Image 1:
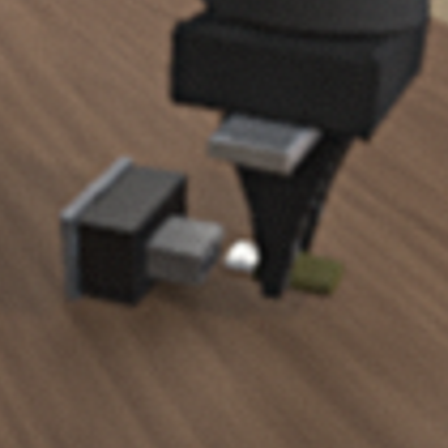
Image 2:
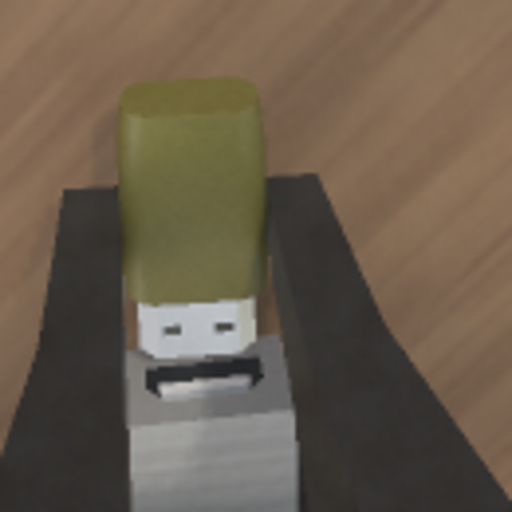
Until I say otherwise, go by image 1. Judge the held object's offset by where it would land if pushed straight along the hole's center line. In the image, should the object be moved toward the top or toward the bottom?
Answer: Bottom
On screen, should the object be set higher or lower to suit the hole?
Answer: lower
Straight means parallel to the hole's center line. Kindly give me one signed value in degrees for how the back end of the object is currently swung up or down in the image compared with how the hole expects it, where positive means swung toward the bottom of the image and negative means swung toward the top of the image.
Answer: +2°
